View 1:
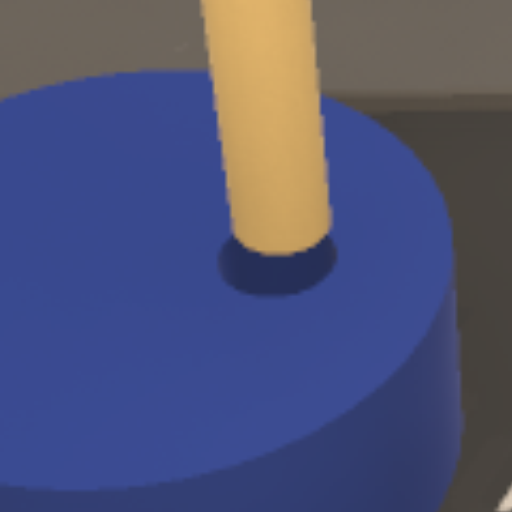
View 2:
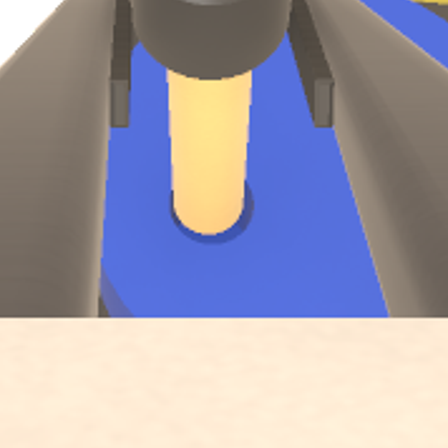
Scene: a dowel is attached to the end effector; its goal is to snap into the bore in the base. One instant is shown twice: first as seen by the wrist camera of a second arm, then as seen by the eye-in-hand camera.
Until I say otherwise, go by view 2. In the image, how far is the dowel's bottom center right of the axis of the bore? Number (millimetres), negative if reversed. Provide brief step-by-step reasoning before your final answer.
Bottom at (208, 201), bore at (211, 203)
Gap along the axis ≈ 3.9 mm
Pushed straight in, it lands at (207, 210)
Its miss has a component of 3.4 px left
Scale that way ≈ 6.89 px/mm
Offset = 3.4 / 6.89 = 0.5 mm
Answer: -0.5

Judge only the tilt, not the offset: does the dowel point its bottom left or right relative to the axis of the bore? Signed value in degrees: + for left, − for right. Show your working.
Bottom at (208, 201)
50 mm back along its center line: (209, 53)
If it were straight, that would be at (216, 53)
The difference has a component of 6.6 px left
At about 8.72 px/mm, that's 6.6 / 8.72 = 0.8 mm
Its top leans asin(0.8 / 50) = 1° that way, so its bottom points right
Answer: -1
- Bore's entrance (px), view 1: (277, 257)
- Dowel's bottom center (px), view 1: (281, 222)
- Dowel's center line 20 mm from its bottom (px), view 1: (262, 54)
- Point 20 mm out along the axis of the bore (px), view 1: (254, 93)
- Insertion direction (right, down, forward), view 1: [0.02, 0.67, 0.74]
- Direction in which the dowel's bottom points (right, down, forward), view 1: [0.01, 0.67, 0.74]
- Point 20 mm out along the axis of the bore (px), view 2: (214, 153)
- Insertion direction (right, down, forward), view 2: [0.02, 0.48, 0.88]
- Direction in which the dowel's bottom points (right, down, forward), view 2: [0.04, 0.48, 0.88]
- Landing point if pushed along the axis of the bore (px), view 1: (285, 253)

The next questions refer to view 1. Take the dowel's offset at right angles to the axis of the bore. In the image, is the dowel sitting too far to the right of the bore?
Yes

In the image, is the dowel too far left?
No
